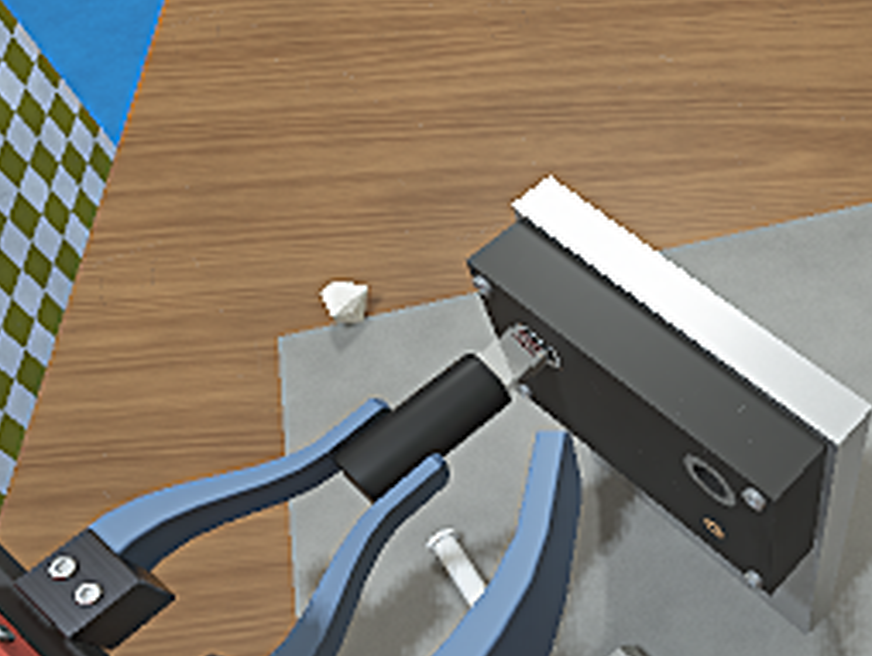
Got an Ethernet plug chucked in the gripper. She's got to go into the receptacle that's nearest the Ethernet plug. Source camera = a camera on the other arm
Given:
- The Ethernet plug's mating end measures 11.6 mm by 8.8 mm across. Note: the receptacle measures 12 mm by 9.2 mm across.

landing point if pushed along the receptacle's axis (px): (534, 342)
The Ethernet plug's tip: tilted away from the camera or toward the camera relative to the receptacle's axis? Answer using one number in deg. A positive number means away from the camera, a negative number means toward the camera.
1
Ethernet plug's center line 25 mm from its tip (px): (459, 401)
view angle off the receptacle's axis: 74°
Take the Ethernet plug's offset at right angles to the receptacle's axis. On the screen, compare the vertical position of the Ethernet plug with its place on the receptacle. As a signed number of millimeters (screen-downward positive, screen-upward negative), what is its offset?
-1.9 mm
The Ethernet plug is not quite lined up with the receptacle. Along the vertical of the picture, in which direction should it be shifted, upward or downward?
Downward
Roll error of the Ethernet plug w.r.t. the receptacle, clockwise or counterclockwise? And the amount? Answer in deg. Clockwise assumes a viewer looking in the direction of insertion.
Can't tell exactly from this view: probably between 31° clockwise and 6° counterclockwise. A closer look or another angle would help.
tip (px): (533, 343)
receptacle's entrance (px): (540, 346)
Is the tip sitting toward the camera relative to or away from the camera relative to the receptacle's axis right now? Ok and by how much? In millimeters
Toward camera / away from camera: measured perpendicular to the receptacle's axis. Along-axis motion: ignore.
Unclear from this view: probably between 2.0 mm toward and 12.0 mm away. A closer look or another angle would help.
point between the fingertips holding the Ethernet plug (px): (416, 436)
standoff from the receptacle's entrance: 0.4 mm
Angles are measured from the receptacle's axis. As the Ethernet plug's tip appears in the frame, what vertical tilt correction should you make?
Tip tilted up
